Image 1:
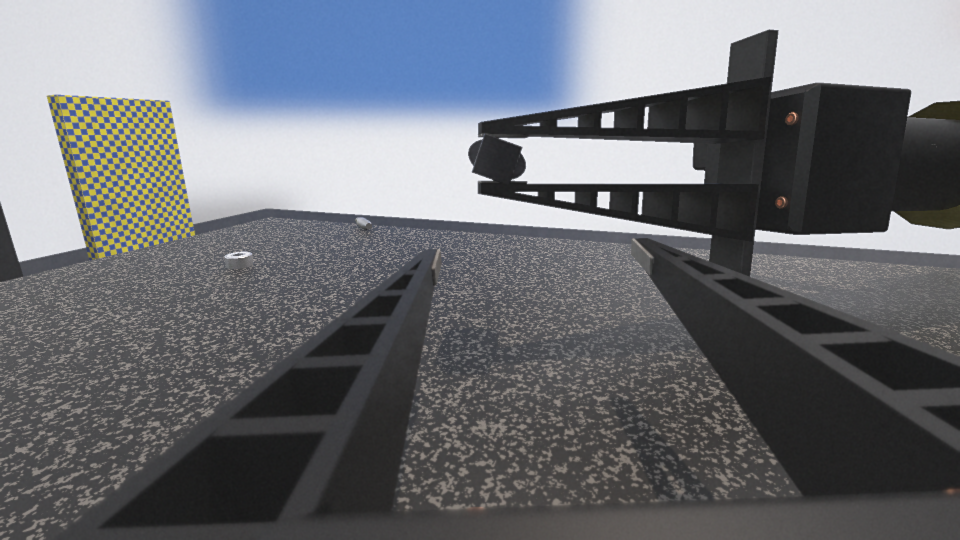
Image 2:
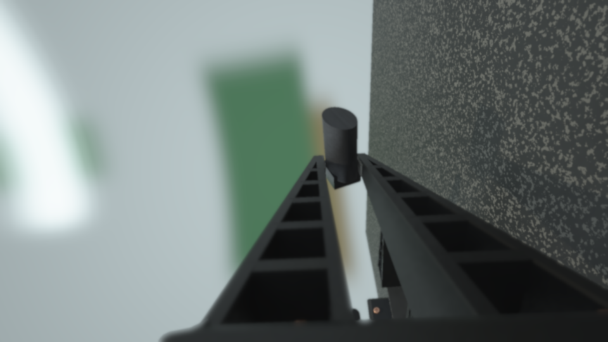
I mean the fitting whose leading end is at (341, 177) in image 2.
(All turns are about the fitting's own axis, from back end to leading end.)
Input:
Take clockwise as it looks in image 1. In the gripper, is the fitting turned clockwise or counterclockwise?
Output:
Clockwise
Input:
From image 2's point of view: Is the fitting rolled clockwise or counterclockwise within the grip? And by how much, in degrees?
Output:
Counterclockwise, 19.1°
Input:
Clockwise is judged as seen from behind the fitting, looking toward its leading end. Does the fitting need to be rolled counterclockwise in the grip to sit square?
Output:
No
